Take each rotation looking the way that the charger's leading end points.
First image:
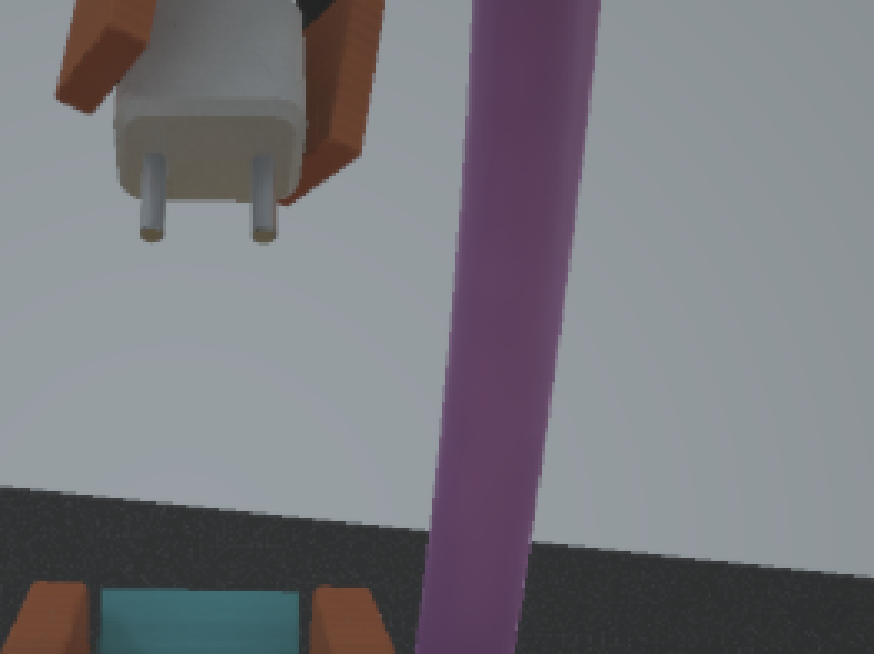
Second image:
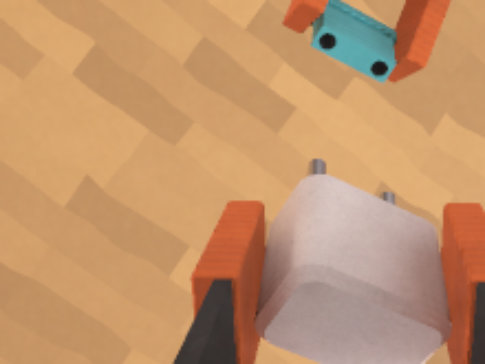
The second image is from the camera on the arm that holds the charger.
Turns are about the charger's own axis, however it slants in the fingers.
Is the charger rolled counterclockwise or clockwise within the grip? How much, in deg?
30 degrees clockwise

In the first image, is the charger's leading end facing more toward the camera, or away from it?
toward

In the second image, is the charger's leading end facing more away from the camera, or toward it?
away

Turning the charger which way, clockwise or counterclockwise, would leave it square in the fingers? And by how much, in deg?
30 degrees counterclockwise
